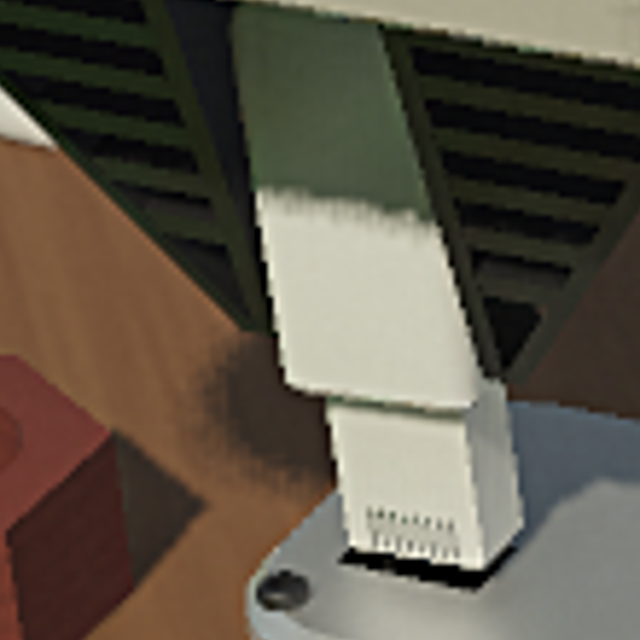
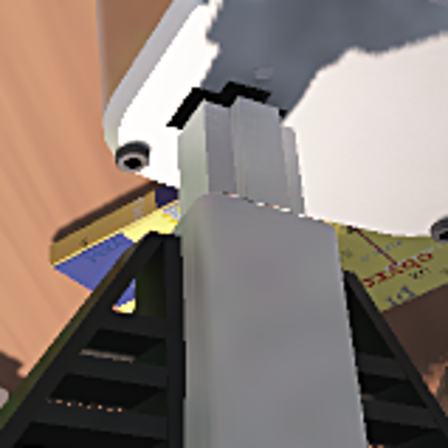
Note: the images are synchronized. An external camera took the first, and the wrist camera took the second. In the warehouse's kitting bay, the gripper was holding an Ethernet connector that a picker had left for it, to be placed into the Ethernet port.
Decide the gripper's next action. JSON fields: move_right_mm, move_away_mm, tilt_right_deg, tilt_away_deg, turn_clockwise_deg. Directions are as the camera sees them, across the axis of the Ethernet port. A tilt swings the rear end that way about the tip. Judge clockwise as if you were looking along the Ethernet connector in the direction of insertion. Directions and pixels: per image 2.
{"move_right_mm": -0.8, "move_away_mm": -0.5, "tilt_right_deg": 3, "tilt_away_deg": 2, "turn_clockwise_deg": 0}
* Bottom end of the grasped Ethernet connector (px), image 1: (437, 539)
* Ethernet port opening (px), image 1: (427, 554)
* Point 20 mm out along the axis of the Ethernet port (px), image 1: (407, 322)
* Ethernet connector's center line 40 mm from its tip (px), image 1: (365, 50)
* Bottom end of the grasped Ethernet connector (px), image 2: (235, 131)
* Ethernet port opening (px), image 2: (226, 118)
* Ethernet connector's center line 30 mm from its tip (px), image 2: (255, 364)
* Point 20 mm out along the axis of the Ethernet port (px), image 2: (248, 266)
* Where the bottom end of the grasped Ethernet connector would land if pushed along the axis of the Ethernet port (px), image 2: (233, 120)
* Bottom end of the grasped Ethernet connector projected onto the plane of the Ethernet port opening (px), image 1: (438, 557)

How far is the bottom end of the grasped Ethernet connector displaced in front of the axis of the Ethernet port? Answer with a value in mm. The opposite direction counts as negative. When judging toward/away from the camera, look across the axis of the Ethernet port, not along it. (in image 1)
0.5

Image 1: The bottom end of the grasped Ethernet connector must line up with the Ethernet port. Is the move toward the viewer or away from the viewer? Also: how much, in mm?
Away, 0.5 mm
